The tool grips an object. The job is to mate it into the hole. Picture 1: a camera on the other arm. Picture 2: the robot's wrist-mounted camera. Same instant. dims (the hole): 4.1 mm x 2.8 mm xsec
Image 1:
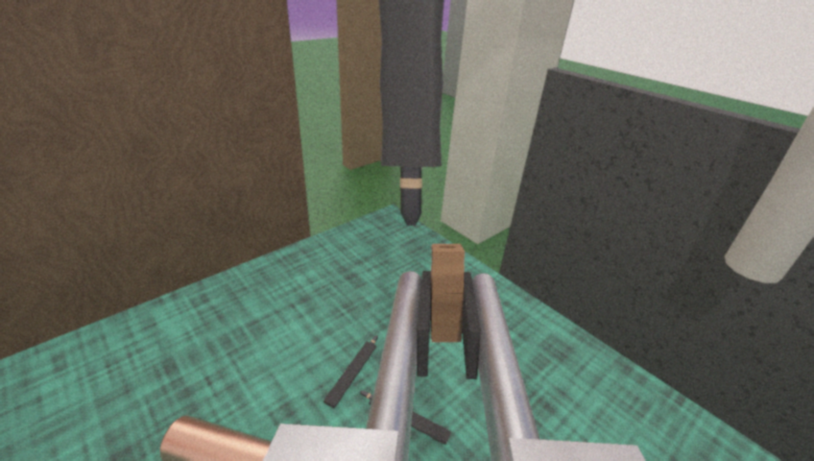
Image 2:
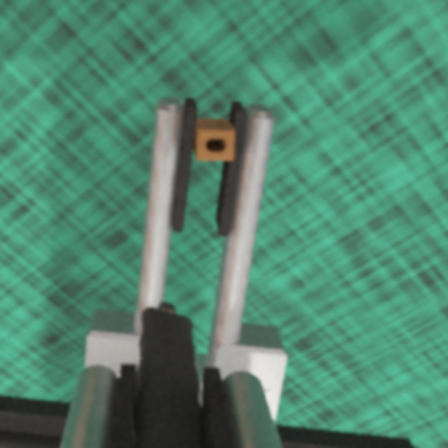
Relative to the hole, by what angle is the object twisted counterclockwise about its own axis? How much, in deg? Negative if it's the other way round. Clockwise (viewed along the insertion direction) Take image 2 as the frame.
-16

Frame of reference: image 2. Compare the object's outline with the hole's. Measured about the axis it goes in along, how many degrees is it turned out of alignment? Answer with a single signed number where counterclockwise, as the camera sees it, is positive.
-16 degrees

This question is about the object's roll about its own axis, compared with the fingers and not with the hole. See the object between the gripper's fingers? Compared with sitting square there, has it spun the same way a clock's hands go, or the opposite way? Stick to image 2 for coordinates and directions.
It has spun the same way as a clock's hands, by 16°.

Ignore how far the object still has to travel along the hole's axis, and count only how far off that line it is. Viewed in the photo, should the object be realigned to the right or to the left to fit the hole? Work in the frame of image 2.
Right

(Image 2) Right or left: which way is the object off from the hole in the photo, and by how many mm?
Left, 9.1 mm

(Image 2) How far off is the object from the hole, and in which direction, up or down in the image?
30.1 mm down

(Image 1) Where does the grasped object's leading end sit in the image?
(411, 225)

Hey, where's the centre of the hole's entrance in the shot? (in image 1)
(447, 246)

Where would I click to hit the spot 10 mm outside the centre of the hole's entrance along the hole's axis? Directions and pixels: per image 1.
(448, 206)

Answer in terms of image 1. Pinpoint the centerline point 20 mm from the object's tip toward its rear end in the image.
(411, 99)

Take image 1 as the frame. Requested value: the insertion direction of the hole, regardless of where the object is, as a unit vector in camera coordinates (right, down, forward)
[0.00, 0.98, 0.22]

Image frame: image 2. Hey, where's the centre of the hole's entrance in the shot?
(216, 145)

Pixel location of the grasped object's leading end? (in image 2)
(166, 304)

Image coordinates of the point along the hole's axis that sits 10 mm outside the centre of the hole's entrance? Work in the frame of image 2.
(219, 152)

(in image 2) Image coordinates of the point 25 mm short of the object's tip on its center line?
(167, 354)

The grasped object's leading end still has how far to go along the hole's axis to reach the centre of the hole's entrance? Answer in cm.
1.16 cm

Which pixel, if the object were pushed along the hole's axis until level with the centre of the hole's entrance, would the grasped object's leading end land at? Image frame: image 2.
(165, 286)

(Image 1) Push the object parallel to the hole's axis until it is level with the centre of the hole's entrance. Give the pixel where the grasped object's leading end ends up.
(410, 291)

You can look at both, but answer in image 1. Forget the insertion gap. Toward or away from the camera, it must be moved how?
Away from the camera
